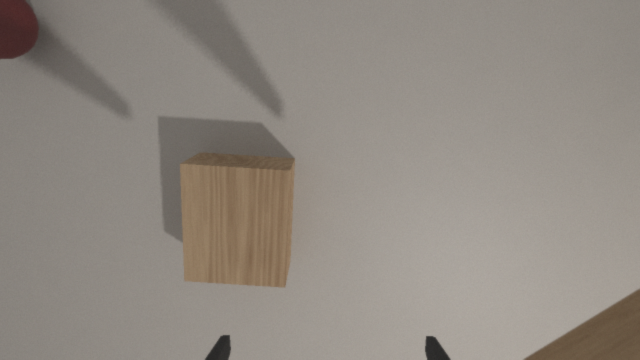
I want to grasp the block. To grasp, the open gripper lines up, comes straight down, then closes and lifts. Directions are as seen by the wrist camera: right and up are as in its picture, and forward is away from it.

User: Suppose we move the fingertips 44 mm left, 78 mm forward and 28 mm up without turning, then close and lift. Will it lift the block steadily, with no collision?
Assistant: Yes

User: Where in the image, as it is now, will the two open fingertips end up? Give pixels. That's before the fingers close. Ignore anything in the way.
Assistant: (182, 226) and (300, 226)

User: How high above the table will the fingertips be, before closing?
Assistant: 15 mm
